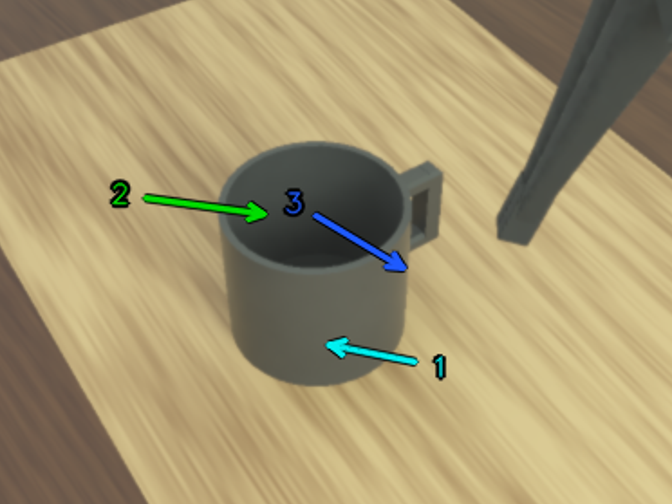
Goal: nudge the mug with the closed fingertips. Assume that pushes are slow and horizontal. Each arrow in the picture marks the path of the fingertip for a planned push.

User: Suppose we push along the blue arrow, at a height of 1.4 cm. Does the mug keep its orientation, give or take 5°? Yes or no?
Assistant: No
